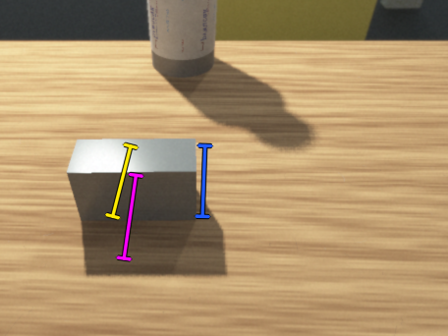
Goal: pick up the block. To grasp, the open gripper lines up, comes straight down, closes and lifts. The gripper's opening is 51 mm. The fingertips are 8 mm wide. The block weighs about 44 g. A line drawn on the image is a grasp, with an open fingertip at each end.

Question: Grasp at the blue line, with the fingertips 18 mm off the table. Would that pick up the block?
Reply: No
